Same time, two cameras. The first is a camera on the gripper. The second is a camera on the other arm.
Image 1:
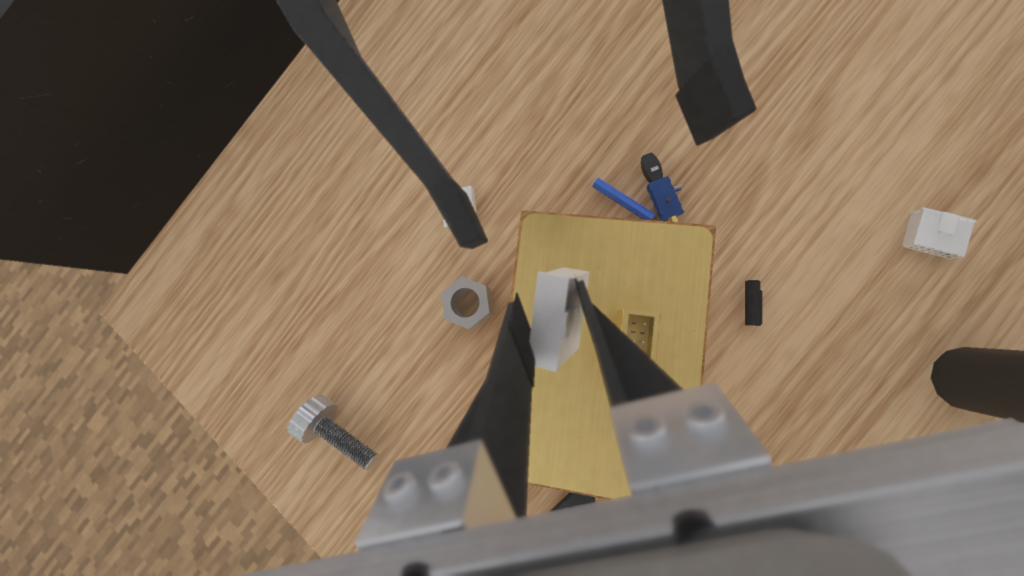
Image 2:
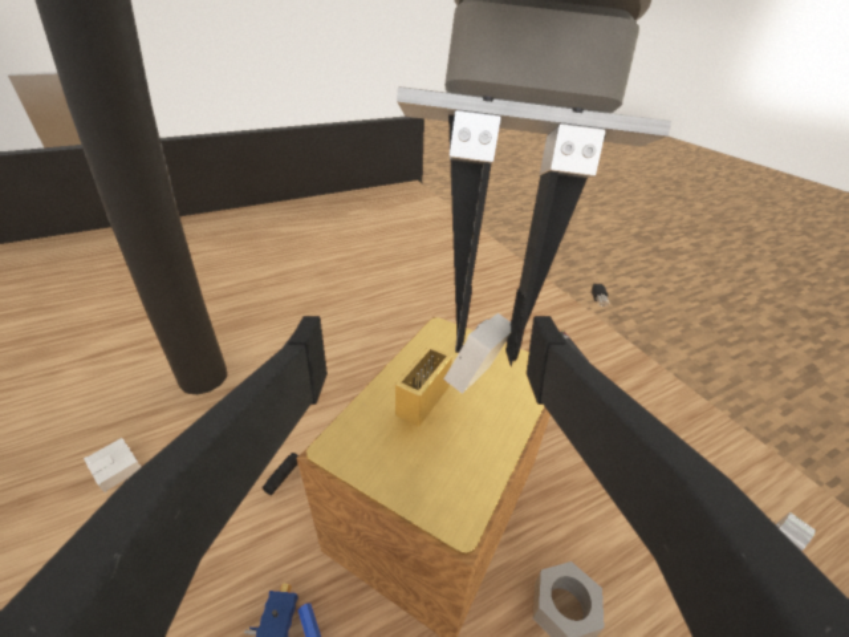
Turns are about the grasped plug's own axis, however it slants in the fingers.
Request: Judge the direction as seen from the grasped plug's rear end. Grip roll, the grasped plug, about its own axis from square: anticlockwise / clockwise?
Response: clockwise

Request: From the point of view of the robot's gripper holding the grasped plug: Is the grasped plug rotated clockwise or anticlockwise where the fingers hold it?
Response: clockwise

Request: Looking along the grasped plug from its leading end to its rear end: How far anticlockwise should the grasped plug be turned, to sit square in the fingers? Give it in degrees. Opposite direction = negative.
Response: -26.1
